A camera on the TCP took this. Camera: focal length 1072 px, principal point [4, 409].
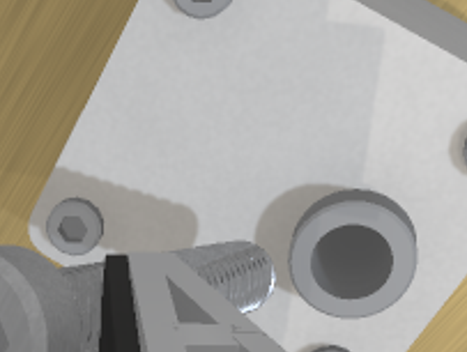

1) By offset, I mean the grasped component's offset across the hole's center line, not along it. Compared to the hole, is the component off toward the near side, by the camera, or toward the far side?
Toward the far side, 2 mm.
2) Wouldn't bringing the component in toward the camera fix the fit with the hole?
Yes
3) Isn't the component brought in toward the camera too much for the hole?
No
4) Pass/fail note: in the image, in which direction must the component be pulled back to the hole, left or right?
Right
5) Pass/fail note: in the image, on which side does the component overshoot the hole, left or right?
Left
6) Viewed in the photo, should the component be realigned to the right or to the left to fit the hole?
Right
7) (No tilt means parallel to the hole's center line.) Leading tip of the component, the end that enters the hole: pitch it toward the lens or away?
Toward the lens
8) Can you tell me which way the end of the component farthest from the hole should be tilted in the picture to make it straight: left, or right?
Right
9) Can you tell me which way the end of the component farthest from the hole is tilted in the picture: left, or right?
Left
